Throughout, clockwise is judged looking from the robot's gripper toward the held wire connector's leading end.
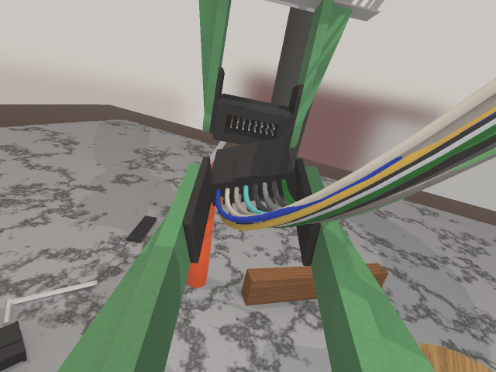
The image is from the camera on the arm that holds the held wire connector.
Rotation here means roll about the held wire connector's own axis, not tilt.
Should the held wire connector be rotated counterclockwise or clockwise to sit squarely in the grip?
clockwise
